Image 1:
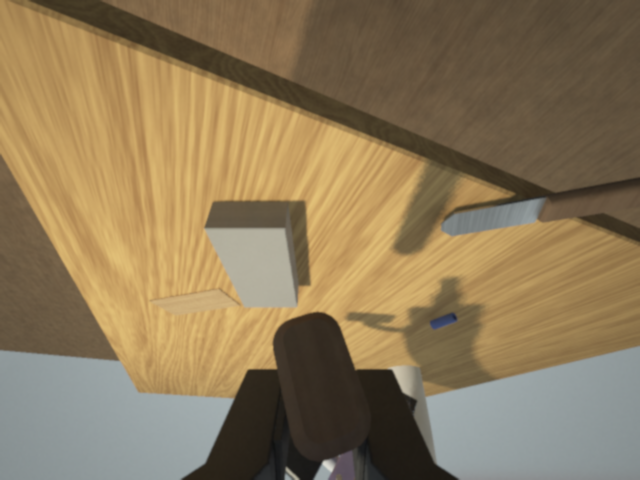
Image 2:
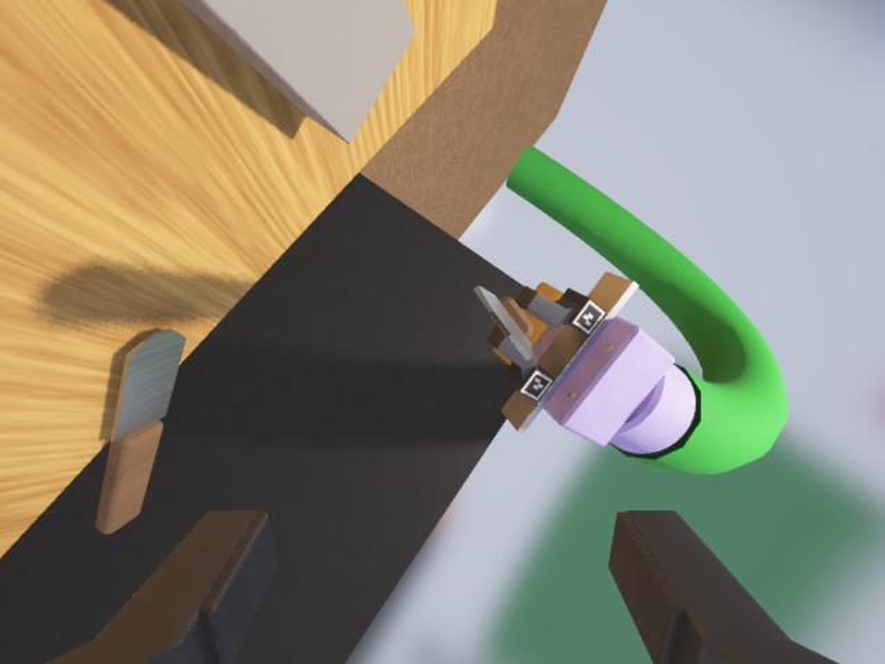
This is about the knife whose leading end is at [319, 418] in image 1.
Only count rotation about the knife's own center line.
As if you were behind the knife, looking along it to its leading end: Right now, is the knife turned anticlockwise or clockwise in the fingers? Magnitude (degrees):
anticlockwise, 18 degrees
